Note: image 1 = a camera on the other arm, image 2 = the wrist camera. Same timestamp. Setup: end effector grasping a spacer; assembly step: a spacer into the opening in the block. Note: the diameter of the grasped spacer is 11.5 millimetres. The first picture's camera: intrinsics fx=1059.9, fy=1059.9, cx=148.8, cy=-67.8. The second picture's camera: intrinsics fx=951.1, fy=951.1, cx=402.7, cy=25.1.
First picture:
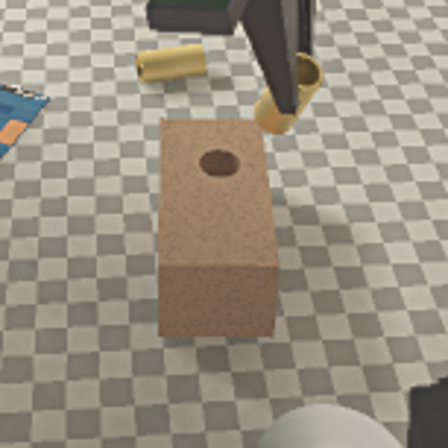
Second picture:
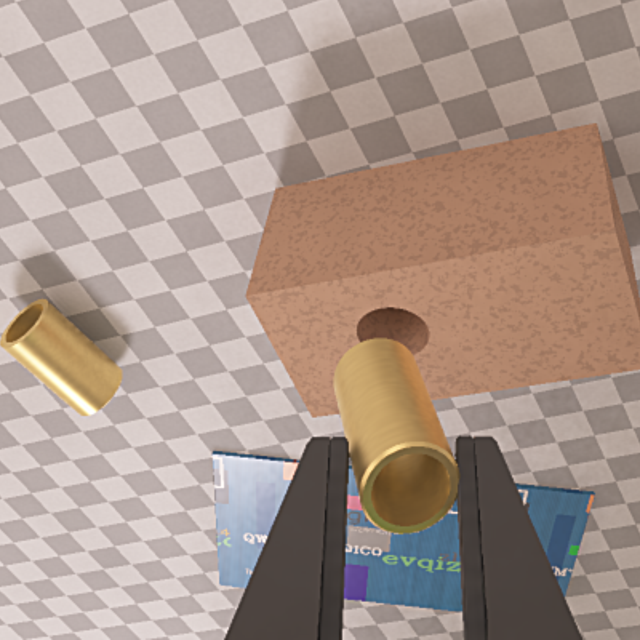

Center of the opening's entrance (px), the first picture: (219, 163)
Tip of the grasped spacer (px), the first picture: (273, 116)
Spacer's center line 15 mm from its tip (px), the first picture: (292, 87)
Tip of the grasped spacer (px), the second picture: (376, 377)
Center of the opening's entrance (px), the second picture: (392, 333)
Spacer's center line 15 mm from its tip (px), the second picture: (397, 445)
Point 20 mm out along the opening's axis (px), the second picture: (381, 444)
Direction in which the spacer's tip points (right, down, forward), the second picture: [-0.20, -0.19, 0.96]
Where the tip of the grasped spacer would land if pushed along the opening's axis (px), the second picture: (388, 268)
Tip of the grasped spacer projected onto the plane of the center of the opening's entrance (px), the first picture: (269, 172)
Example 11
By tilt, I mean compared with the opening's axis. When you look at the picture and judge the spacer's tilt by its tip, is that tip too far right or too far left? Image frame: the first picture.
The tip is too far left.
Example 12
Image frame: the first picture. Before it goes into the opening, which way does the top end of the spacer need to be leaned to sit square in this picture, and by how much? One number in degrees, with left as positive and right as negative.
16°
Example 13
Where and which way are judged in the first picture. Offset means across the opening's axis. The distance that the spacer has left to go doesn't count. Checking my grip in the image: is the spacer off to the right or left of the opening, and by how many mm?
Right, 14.1 mm
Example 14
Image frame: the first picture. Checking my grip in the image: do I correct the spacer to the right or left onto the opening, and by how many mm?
Left, 14.1 mm
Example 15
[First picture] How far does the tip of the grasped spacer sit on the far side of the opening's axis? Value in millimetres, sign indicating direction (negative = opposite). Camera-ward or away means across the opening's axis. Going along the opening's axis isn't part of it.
-2.3
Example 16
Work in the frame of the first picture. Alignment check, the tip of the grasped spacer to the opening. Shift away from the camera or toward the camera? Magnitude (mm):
Away, 2.3 mm
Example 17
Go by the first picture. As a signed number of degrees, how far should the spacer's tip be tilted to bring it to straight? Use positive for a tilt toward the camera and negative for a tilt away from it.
+20°
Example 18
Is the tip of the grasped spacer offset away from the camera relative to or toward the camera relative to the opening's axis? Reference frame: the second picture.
Toward
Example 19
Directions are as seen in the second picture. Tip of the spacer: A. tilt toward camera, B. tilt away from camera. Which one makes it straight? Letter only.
A
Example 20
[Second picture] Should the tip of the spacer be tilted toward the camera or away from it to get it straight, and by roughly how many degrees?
Toward the camera, 22°
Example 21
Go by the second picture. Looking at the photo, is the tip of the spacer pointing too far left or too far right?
It's pointing too far left.
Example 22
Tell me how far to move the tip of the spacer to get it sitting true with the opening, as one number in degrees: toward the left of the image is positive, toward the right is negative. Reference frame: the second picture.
-13°
